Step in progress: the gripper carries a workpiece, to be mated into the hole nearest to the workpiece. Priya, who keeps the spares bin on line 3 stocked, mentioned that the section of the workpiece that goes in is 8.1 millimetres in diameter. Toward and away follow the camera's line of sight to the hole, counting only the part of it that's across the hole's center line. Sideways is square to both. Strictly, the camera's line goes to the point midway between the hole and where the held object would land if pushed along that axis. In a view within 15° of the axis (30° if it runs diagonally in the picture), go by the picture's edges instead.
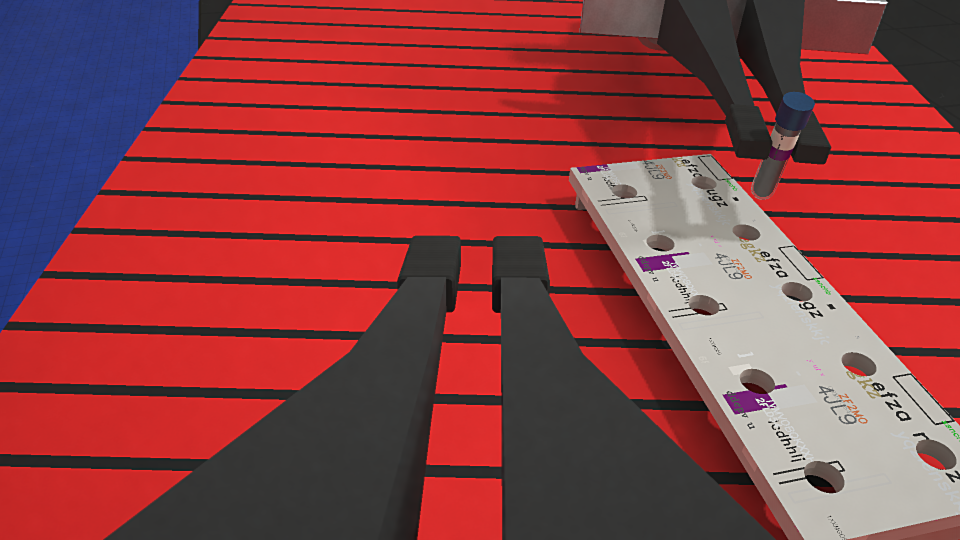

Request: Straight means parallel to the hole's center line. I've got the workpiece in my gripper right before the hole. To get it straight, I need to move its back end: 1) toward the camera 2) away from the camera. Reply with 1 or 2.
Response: 2
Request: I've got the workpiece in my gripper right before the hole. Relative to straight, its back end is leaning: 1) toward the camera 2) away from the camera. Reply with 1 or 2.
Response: 1
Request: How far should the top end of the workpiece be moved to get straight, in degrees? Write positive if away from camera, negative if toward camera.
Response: +10°
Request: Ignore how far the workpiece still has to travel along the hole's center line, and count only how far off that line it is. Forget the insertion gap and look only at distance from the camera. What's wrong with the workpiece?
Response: Too close to the camera.
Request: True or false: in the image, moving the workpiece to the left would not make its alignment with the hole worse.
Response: True
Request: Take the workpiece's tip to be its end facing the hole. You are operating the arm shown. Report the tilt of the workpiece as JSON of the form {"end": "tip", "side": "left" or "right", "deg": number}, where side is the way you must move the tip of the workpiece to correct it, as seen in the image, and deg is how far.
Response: {"end": "tip", "side": "right", "deg": 4}
